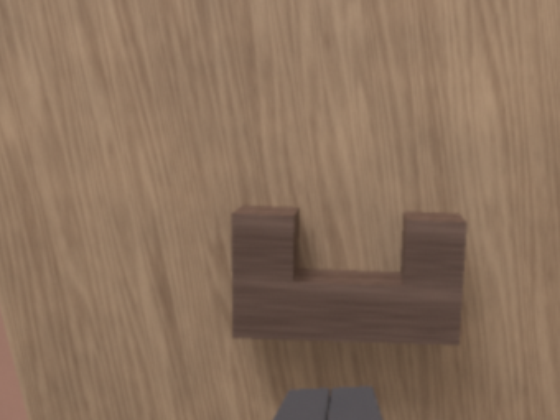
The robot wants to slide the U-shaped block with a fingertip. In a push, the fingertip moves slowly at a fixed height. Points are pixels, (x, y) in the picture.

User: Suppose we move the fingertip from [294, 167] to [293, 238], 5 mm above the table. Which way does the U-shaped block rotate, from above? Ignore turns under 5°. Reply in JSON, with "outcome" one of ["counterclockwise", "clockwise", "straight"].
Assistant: {"outcome": "counterclockwise"}

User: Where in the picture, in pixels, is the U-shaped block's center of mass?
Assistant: [348, 283]

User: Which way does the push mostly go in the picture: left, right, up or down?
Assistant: down
